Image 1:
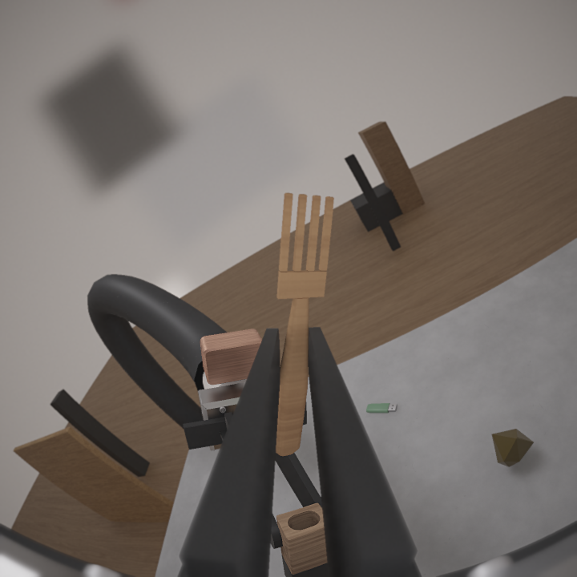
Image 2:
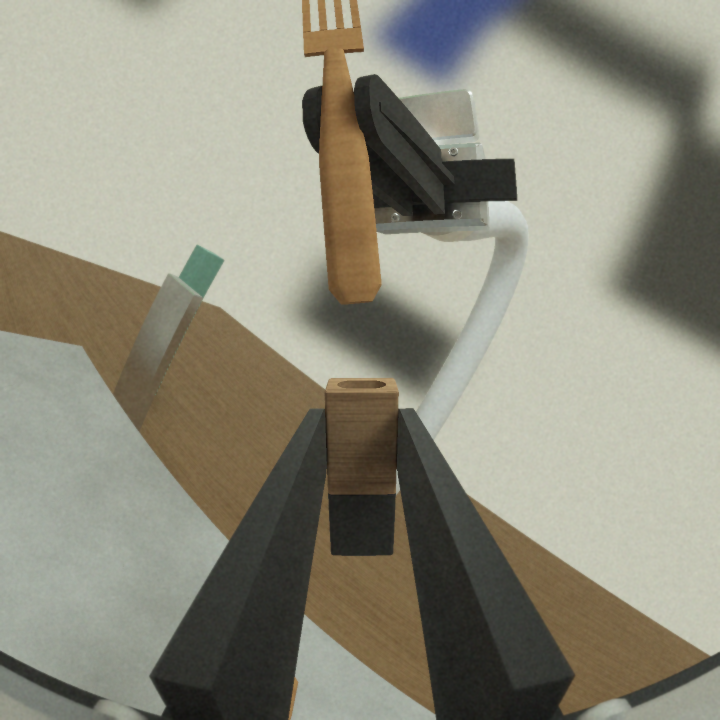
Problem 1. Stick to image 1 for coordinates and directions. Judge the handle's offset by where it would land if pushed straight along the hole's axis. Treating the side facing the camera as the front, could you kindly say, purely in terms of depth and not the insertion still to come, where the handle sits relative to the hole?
Behind it
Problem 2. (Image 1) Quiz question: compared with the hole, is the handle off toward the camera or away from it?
Away from it
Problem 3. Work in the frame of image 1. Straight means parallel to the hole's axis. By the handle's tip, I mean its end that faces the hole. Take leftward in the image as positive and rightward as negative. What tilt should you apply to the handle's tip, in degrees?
-7°
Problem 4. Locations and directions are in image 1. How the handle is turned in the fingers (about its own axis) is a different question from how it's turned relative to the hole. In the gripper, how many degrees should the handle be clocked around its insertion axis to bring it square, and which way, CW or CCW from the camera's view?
21° CW
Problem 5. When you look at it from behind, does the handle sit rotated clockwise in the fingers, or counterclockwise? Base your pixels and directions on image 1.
counterclockwise
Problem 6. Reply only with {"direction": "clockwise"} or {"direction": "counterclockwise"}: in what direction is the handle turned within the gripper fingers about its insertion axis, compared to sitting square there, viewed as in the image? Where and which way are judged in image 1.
{"direction": "counterclockwise"}
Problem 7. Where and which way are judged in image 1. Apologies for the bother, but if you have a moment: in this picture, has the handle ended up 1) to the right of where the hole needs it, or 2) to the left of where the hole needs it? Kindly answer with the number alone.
2
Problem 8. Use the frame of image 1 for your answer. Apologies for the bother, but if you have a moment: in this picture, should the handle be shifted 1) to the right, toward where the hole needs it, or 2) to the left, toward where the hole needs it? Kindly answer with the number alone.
1
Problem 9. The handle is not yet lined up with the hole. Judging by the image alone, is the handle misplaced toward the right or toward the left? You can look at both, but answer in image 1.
Toward the left
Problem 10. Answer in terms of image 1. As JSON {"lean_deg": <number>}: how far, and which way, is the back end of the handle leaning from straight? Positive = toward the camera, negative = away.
{"lean_deg": 7}
